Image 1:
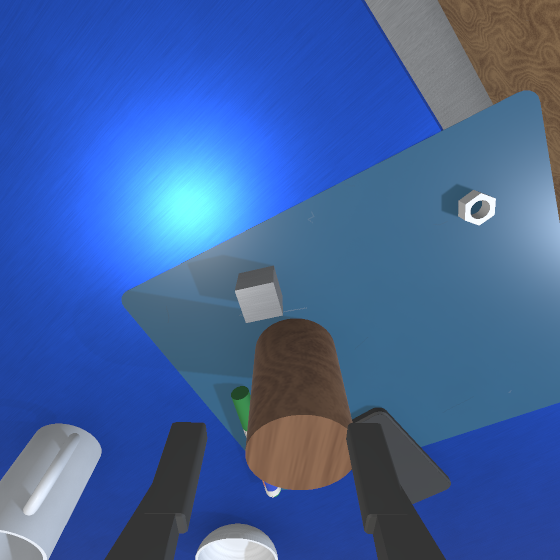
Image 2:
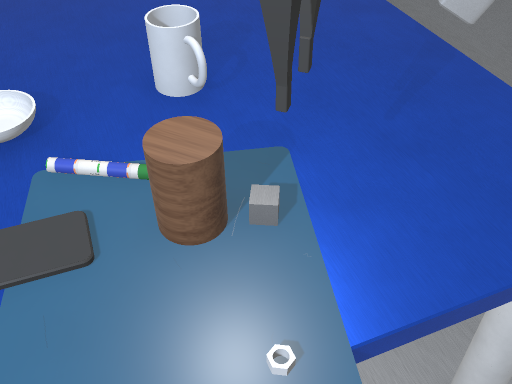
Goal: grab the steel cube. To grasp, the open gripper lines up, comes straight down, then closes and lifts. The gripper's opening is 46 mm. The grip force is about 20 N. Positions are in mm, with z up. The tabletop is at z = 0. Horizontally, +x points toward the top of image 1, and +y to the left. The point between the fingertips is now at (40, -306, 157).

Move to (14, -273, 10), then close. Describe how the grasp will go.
A finger hits the steel cube on the way in.
